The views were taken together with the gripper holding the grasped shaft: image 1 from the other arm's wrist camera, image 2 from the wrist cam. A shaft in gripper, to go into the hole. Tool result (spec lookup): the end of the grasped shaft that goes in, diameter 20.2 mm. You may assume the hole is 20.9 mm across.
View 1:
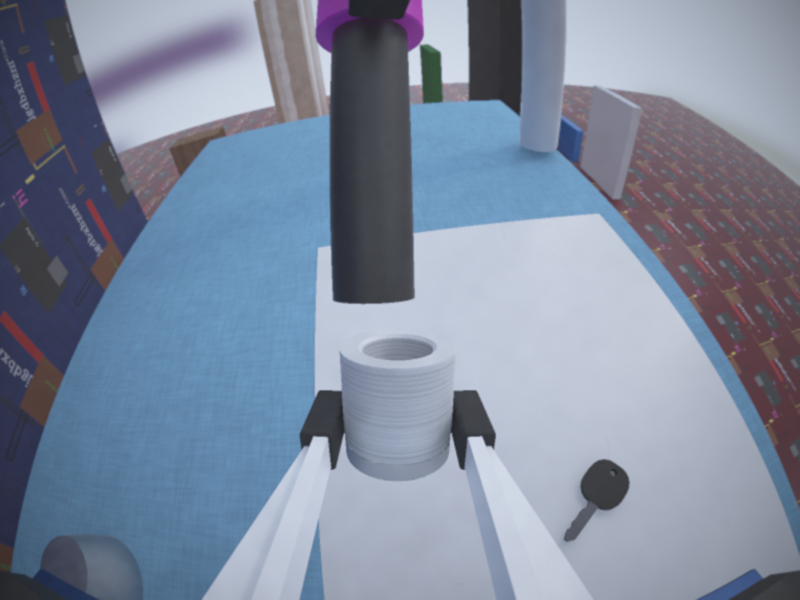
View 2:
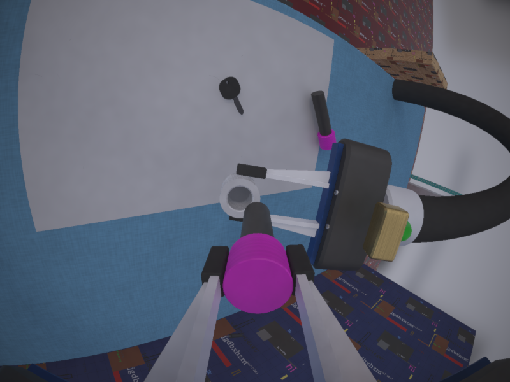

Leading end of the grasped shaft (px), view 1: (373, 298)
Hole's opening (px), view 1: (397, 345)
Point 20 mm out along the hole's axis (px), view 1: (397, 278)
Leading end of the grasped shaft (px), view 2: (256, 214)
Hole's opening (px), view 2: (240, 198)
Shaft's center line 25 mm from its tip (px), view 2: (257, 226)
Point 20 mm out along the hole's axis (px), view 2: (240, 205)
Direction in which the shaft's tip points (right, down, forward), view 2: [0.01, -0.24, 0.97]
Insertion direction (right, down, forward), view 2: [-0.08, -0.23, 0.97]
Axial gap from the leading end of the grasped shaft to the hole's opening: 17.2 mm
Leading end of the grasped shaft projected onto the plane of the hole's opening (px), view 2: (254, 207)
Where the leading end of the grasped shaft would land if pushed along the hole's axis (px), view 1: (374, 363)
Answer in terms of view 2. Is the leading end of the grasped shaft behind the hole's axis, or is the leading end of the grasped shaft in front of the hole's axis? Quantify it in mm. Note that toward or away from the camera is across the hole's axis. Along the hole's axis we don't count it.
10.5 mm behind
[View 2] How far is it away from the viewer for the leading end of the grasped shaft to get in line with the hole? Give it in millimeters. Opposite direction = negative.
-10.5
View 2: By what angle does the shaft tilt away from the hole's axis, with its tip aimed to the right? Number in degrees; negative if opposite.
+5
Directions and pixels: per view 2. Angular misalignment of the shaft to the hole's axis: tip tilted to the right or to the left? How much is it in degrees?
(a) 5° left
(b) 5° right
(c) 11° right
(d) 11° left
b
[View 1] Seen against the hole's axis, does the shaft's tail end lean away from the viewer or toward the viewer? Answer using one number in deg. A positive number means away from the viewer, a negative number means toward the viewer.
+5
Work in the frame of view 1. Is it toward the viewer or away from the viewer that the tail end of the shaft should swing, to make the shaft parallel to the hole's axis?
Toward
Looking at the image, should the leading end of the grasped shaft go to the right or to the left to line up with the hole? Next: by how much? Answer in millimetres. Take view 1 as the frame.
6.3 mm right
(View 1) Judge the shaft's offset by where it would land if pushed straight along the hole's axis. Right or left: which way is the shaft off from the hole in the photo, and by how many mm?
Left, 6.3 mm
